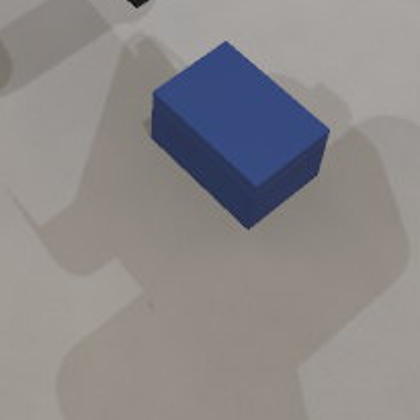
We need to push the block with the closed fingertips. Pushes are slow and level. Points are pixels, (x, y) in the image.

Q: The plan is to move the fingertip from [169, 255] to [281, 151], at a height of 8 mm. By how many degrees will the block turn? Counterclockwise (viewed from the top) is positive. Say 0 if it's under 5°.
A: 50
